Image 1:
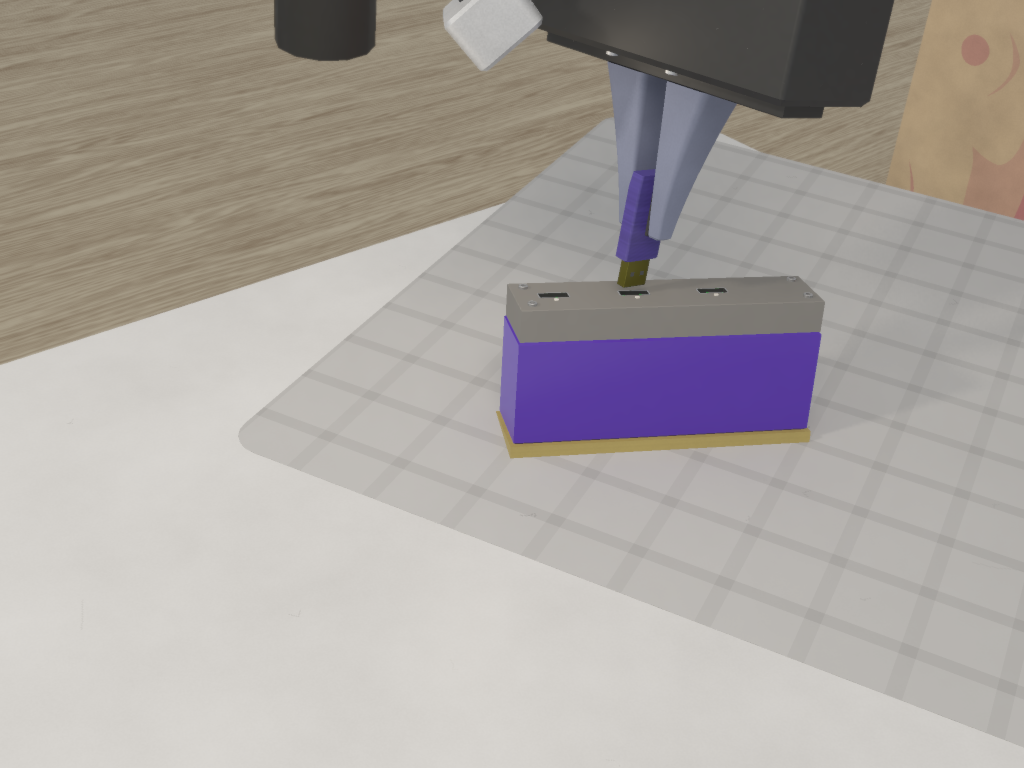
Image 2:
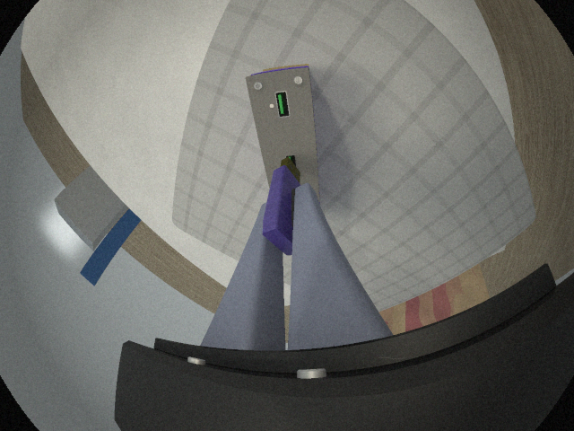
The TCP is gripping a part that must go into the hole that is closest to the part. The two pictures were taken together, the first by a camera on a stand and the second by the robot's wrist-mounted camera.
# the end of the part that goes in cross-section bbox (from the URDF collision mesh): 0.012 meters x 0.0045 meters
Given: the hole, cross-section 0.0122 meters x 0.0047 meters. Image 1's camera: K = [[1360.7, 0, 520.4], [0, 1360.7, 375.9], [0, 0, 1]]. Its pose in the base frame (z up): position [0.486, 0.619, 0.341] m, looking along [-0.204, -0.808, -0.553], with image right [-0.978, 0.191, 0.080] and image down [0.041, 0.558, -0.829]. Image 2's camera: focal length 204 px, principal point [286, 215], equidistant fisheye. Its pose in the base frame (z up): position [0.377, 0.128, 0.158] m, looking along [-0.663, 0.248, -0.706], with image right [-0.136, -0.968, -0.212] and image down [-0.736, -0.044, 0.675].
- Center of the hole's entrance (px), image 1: [633, 292]
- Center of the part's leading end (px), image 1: [630, 284]
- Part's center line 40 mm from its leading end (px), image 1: [649, 192]
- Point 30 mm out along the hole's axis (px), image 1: [640, 223]
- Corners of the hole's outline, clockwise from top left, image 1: [618, 291], [646, 290], [649, 294], [621, 295]
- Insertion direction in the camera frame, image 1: [-0.05, 0.90, 0.43]
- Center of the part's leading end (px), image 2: [291, 166]
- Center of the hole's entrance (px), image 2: [291, 165]
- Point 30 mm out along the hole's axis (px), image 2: [288, 199]
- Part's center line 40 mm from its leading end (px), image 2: [284, 225]
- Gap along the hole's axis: 3.8 mm
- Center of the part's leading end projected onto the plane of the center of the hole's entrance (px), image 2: [291, 163]
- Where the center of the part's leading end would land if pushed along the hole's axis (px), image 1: [630, 292]

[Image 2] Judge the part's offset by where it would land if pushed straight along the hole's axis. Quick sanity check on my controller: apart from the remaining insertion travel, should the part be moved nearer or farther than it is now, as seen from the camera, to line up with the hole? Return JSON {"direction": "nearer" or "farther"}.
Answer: {"direction": "farther"}

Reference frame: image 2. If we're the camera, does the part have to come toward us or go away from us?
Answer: away from us

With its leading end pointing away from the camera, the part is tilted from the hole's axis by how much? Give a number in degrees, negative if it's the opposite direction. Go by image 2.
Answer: -5.6

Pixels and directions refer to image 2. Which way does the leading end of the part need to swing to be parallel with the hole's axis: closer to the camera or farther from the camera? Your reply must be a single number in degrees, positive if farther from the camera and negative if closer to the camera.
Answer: 5.6

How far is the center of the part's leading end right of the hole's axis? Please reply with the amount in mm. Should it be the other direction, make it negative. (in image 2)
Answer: -0.3

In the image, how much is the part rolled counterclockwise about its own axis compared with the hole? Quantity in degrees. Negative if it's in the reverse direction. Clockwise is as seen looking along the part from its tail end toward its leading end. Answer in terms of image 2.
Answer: 25.2

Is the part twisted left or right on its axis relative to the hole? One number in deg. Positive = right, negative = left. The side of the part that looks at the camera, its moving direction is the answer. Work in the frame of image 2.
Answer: -25.2

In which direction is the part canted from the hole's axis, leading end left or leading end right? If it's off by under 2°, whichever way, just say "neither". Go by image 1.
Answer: Left

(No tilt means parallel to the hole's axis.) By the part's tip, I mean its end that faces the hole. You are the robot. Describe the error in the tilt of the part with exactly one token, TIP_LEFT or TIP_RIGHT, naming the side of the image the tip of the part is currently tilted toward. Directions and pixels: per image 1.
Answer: TIP_LEFT
